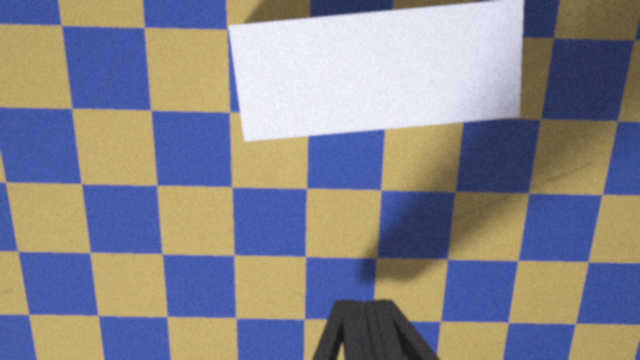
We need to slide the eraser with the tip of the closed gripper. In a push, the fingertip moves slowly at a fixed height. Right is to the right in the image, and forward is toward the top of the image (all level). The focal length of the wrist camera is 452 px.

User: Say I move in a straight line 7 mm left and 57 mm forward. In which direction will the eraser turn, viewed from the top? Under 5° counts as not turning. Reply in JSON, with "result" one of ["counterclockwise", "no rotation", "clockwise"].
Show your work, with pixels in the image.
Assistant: The push goes from (363, 310) to (333, 50).
In the image, it goes mostly up.
The center of mass is at (374, 71).
The push's line passes left of the center of mass.
Pushing up, left of the center of mass, turns it clockwise.
Answer: {"result": "clockwise"}
